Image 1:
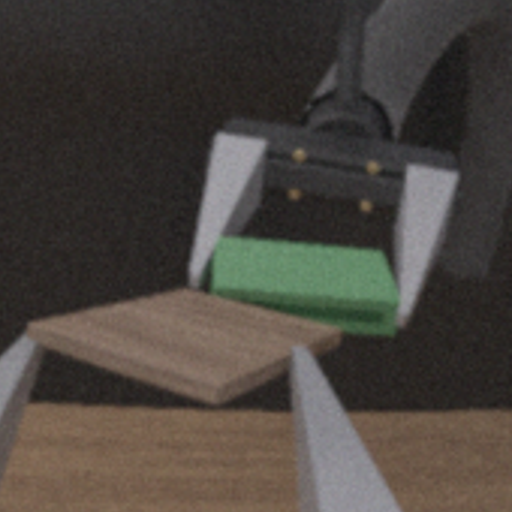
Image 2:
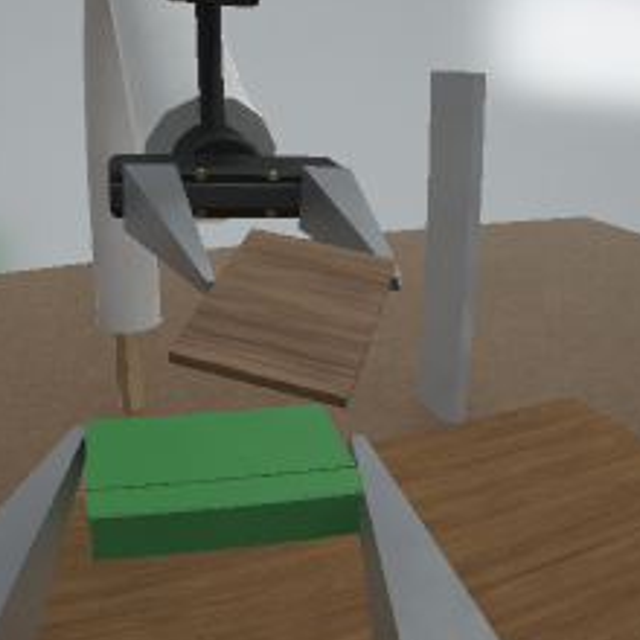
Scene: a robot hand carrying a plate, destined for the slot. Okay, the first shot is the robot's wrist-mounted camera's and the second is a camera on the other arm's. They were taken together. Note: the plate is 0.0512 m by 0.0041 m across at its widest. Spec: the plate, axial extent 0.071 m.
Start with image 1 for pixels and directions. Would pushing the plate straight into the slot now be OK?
No. Swing the plate's tail end 25 degrees to the right and 23 degrees away from the viewer, pivoting on its leading end. Shift the plate 14.1 mm to the right and 9.6 mm away from the viewer. Then guide it straight in.
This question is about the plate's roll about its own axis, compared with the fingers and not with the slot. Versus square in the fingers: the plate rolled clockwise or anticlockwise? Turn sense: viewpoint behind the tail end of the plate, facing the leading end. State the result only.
Clockwise
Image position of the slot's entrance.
(306, 311)
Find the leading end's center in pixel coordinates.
(259, 315)
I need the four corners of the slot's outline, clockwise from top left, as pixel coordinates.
(224, 298), (387, 312), (384, 324), (223, 311)
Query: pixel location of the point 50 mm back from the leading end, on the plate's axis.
(166, 345)
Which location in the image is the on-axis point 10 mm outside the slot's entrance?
(309, 327)
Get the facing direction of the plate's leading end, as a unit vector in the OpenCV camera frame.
[0.52, -0.06, 0.85]
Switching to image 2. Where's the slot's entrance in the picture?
(204, 433)
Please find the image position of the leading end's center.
(255, 380)
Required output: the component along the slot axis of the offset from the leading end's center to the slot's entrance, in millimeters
15.6 mm
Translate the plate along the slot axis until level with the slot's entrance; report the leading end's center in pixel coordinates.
(267, 408)
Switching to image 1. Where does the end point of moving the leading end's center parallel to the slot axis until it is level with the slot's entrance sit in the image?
(257, 290)
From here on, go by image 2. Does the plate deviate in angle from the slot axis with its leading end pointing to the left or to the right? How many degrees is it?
Left, 33 degrees
